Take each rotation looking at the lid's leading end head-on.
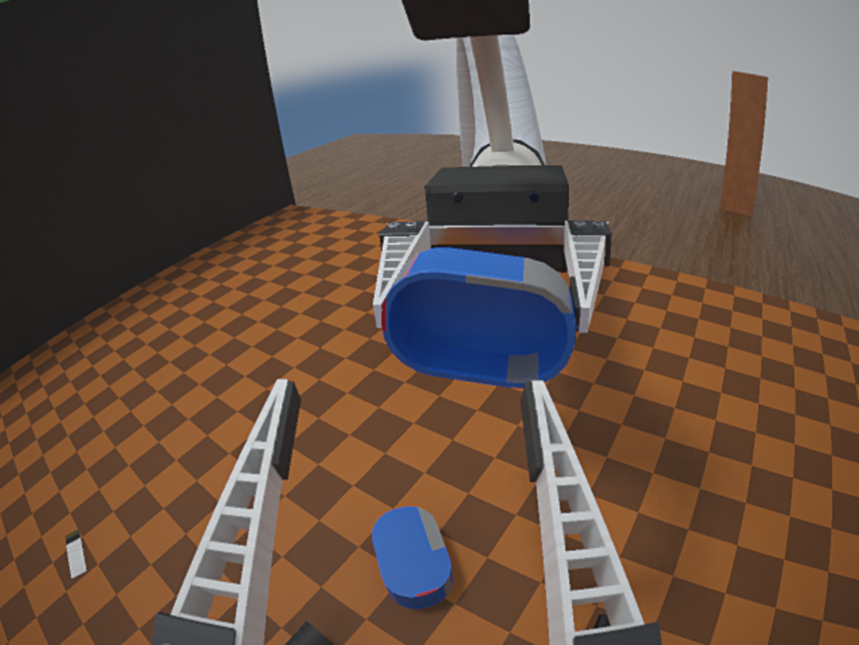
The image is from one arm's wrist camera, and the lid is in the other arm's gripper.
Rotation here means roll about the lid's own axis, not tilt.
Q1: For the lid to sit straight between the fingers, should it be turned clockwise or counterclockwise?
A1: counterclockwise
